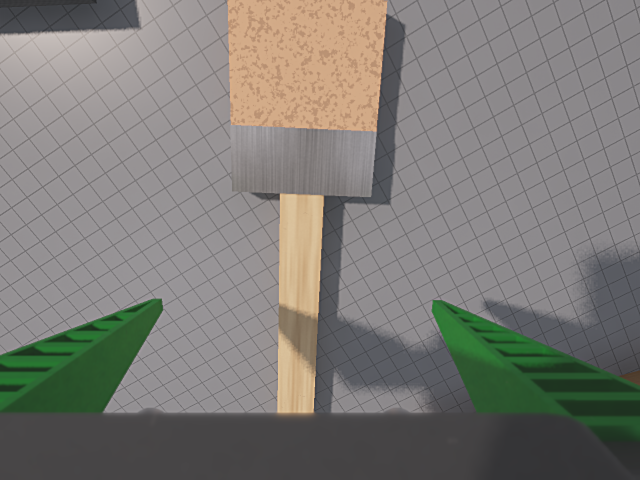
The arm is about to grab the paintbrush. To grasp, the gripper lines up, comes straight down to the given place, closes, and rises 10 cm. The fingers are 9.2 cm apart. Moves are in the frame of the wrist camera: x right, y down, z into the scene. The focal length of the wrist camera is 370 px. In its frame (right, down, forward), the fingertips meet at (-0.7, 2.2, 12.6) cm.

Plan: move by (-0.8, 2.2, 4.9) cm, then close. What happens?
It's held firmly, and lifts cleanly.

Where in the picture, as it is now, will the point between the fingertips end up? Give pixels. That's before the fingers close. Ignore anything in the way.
(288, 332)

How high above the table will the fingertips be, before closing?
0.9 cm

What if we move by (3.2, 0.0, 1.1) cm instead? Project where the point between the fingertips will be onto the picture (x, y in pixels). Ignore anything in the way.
(386, 299)

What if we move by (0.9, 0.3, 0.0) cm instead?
(325, 313)
